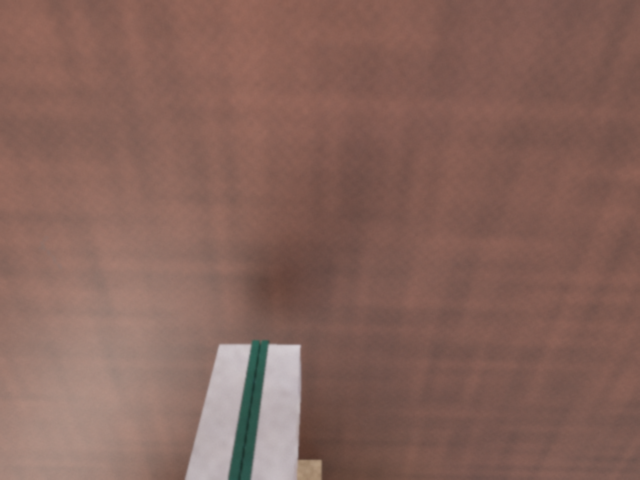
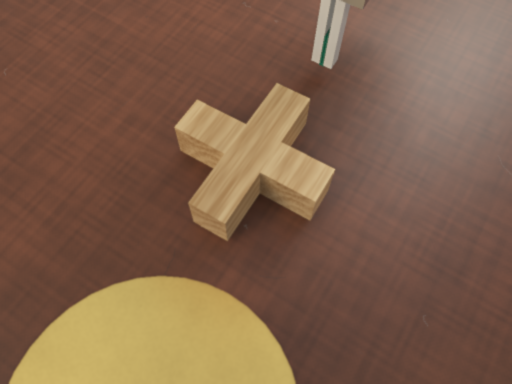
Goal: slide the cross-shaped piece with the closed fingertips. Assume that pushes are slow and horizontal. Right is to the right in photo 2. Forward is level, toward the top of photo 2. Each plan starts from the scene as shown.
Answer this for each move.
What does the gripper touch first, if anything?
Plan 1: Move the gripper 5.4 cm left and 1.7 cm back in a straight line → Nothing
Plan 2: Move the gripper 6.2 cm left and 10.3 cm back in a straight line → The cross-shaped piece
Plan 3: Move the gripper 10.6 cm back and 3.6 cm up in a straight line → Nothing
